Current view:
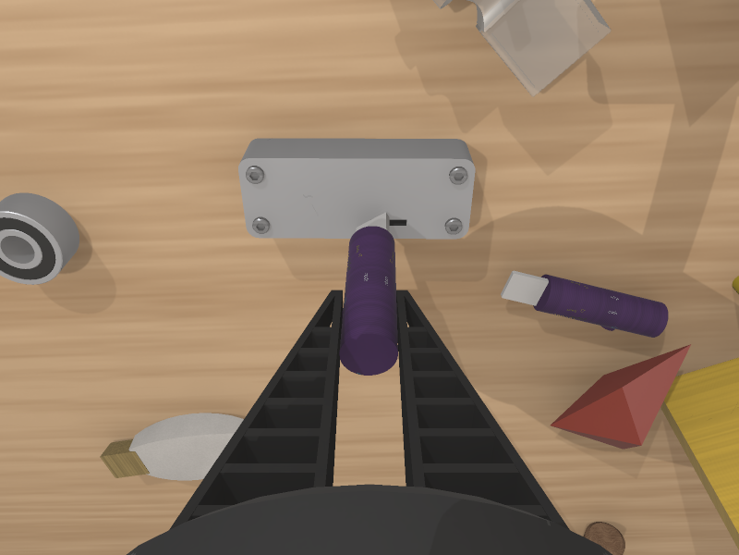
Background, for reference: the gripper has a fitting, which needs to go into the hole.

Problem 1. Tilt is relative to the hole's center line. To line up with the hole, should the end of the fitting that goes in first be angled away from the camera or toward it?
away
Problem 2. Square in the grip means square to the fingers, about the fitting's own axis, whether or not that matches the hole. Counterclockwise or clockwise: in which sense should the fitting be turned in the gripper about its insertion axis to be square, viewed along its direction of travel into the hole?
Clockwise
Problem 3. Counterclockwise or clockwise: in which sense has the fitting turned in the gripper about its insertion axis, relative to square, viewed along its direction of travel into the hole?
Counterclockwise
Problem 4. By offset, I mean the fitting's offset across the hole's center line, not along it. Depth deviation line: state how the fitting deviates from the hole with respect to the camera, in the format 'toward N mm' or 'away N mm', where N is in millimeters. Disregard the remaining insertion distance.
toward 0.6 mm
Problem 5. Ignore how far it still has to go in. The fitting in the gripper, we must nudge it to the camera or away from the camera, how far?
Away from the camera, 0.6 mm.
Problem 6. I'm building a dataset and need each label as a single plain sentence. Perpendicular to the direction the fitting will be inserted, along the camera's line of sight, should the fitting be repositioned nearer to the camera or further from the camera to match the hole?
It should be repositioned further from the camera.
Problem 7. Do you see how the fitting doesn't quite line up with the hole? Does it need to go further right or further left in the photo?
It needs to go further right.
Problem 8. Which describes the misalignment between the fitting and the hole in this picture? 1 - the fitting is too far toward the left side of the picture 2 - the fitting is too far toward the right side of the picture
1
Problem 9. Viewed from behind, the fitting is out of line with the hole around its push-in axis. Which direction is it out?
Counterclockwise
